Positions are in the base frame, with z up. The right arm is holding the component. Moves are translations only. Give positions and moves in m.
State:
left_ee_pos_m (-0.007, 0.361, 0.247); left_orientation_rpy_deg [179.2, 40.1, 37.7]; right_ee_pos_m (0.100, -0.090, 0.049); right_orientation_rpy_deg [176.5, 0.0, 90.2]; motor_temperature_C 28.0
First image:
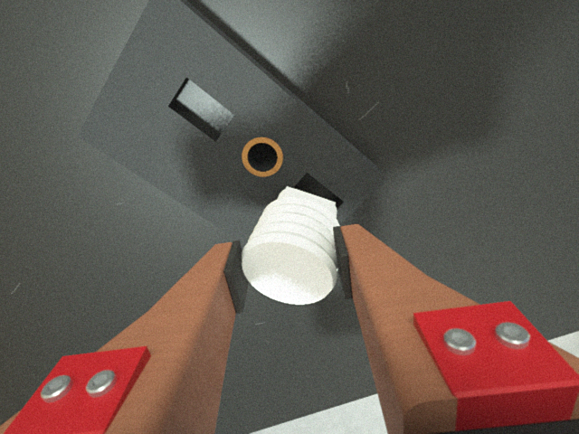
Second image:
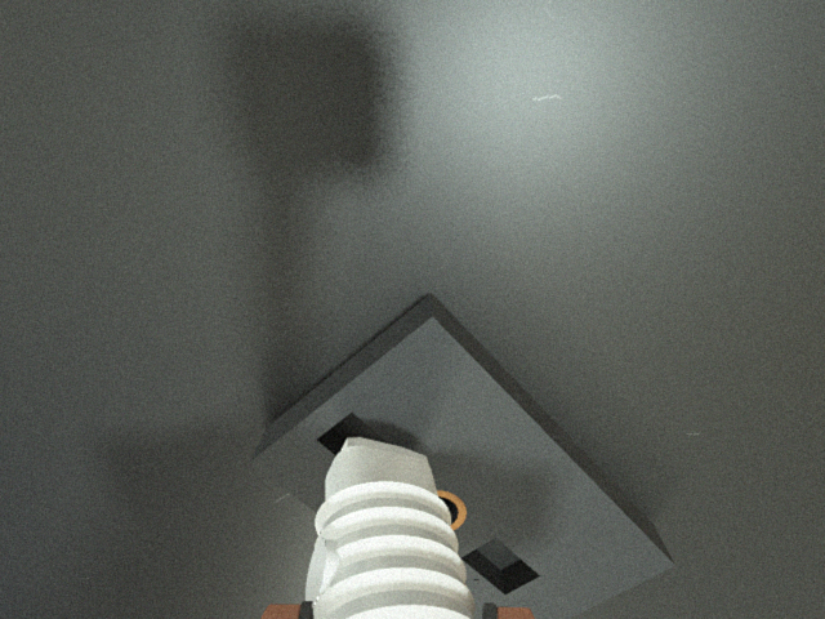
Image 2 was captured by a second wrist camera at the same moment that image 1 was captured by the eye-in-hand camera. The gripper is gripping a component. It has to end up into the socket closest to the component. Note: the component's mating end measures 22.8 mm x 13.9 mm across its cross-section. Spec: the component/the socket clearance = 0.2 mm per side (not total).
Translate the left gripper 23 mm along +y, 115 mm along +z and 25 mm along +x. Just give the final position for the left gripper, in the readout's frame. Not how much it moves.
(0.018, 0.384, 0.362)

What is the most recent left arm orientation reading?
[179.2, 40.1, 37.7]

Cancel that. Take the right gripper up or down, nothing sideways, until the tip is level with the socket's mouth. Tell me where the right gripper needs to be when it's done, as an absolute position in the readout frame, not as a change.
(0.100, -0.090, 0.048)
